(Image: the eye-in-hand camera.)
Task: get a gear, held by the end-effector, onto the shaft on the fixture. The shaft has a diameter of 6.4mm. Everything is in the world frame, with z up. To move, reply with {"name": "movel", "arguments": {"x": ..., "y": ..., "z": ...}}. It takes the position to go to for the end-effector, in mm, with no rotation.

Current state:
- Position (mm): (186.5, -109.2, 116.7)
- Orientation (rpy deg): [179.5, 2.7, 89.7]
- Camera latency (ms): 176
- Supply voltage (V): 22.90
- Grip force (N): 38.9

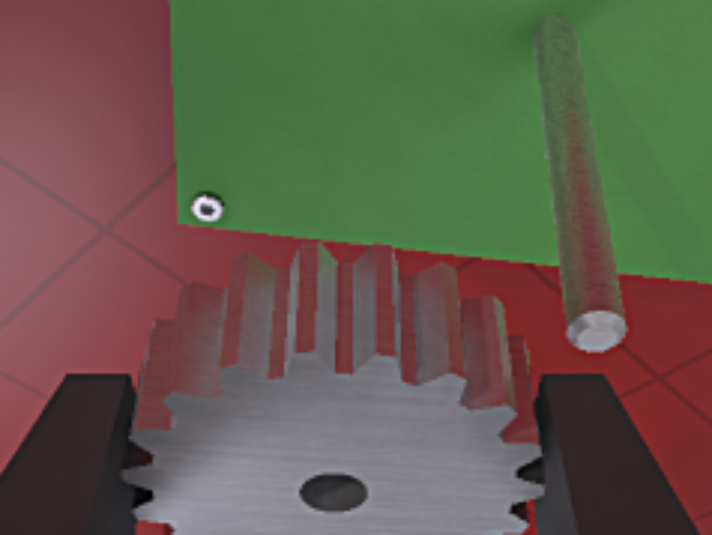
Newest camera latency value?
176 ms
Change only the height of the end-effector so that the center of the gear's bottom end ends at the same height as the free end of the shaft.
{"name": "movel", "arguments": {"x": 186.5, "y": -109.2, "z": 109.0}}
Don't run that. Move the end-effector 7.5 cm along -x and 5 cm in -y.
{"name": "movel", "arguments": {"x": 111.5, "y": -159.2, "z": 116.7}}
